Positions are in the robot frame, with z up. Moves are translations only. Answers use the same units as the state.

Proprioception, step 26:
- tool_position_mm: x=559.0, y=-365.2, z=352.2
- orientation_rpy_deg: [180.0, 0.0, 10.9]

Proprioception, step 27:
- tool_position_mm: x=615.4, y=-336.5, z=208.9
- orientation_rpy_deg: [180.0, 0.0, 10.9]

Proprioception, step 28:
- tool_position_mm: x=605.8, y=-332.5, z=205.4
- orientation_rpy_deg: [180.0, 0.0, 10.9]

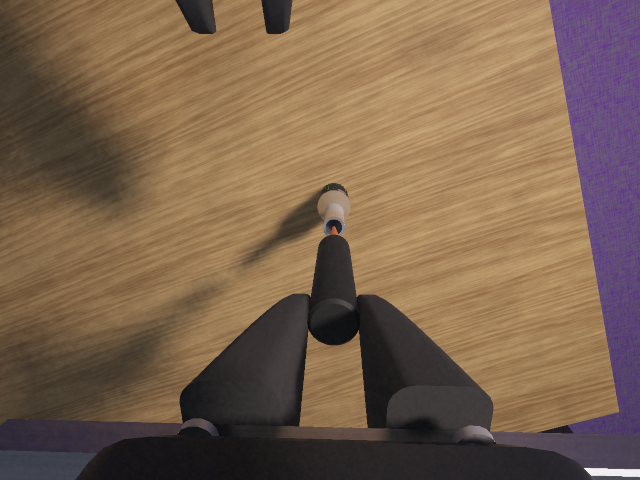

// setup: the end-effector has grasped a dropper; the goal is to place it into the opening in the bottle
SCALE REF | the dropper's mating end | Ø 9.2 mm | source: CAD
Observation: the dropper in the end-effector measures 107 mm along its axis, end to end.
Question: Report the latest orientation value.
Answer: [180.0, 0.0, 10.9]

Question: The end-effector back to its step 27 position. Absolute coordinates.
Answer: x=615.4, y=-336.5, z=208.9

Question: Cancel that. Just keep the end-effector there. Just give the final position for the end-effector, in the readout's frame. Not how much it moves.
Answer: x=605.8, y=-332.5, z=205.4
